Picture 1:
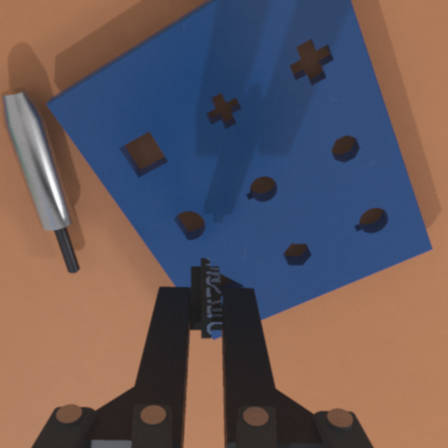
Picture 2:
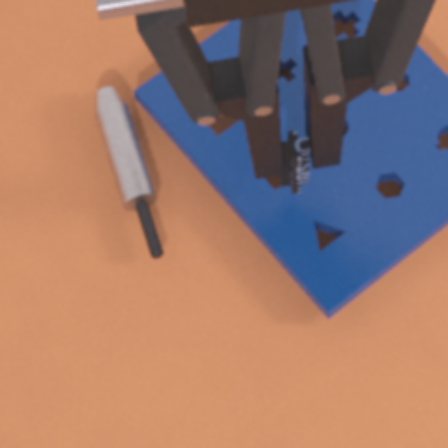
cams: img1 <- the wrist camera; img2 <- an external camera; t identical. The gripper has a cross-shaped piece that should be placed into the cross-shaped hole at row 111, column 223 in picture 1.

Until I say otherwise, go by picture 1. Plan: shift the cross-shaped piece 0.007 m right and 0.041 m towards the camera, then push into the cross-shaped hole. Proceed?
No. Turn the cross-shaped piece 29 degrees counterclockwise, as seen from its rear end. Then make that move, and guide it straight in.
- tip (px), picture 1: [205, 270]
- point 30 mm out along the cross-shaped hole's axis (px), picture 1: [228, 154]
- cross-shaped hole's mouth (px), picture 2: [283, 69]
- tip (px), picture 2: [293, 180]
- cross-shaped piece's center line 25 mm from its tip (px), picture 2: [294, 144]
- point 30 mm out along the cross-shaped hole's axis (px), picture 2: [283, 22]
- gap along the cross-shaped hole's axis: 0.011 m
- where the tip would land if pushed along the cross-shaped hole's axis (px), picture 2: [293, 196]
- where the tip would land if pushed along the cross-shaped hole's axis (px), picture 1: [204, 249]
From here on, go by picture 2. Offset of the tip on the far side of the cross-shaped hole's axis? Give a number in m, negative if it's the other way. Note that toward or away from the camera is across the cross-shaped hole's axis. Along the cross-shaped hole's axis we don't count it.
-0.042
